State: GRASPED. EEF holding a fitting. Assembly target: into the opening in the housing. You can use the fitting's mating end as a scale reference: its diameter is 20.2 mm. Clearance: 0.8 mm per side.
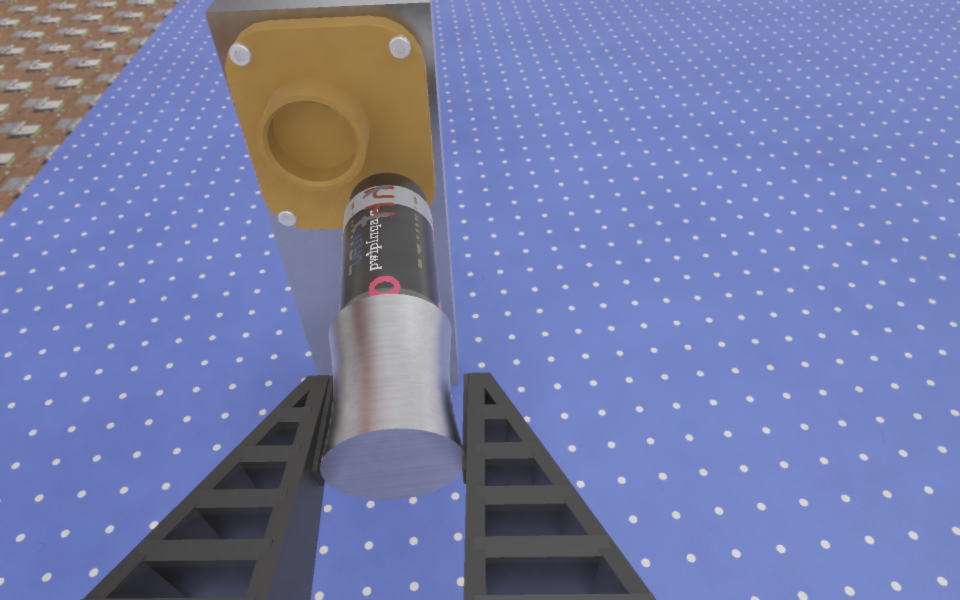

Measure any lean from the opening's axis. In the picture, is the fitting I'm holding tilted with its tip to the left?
Yes
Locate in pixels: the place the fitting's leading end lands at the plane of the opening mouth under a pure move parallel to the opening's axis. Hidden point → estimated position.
(388, 199)
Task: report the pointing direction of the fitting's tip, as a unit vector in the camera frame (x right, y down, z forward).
[-0.11, -0.73, 0.68]
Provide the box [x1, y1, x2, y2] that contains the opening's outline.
[267, 104, 356, 183]
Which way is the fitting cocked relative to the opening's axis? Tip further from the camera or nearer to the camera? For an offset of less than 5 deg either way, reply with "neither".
neither
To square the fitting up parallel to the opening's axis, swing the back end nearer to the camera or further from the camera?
nearer
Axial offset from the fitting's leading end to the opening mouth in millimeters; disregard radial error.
1 mm
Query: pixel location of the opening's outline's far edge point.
(307, 182)
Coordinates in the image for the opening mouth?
(312, 145)
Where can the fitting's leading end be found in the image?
(388, 202)
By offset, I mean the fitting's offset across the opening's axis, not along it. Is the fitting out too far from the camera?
Yes
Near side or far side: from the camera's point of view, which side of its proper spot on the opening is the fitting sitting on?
Far side
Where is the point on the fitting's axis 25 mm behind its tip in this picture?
(389, 268)
